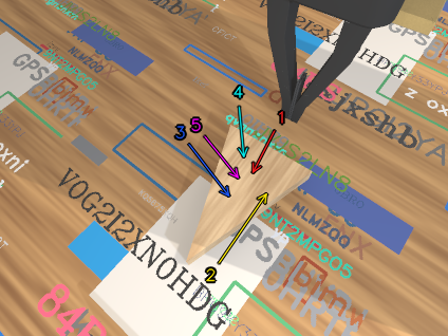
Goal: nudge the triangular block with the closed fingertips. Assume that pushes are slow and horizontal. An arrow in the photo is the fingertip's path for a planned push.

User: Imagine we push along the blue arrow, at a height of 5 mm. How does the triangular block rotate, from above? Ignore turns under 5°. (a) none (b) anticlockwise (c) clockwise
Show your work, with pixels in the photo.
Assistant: The push goes from (189, 144) to (228, 195).
In the photo, it goes mostly down.
The center of mass is at (244, 184).
The push's line passes left of the center of mass.
Pushing down, left of the center of mass, turns it counterclockwise.
Answer: b
